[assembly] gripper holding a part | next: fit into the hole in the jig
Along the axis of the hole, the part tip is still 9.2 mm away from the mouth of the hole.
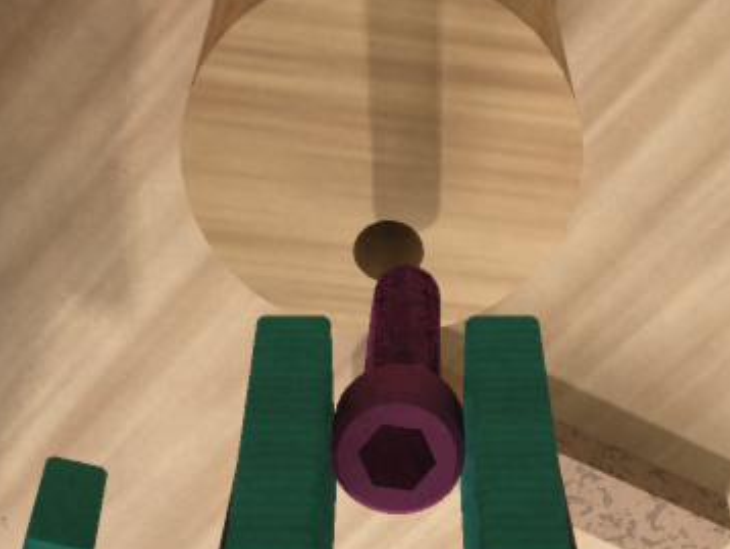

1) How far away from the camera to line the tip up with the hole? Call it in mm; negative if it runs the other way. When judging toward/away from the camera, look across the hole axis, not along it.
-2

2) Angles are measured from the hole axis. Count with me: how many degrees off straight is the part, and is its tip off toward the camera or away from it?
11.9 degrees, away from the camera.

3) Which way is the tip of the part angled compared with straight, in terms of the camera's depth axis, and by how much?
Away from the camera, 11.9°

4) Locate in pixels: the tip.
(407, 295)

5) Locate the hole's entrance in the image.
(388, 251)

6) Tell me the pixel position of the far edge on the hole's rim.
(388, 282)

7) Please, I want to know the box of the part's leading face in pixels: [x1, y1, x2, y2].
[374, 264, 439, 326]

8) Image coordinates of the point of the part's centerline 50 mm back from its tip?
(398, 440)

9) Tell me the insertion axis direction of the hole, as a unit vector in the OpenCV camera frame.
[-0.02, -0.59, 0.80]

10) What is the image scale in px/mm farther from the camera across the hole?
5.8

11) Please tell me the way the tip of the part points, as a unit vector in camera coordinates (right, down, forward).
[0.00, -0.41, 0.91]

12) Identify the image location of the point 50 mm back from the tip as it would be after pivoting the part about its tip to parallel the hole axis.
(409, 515)

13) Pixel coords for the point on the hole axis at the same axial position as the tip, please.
(388, 283)

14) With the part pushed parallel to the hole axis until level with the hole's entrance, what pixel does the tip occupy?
(406, 263)
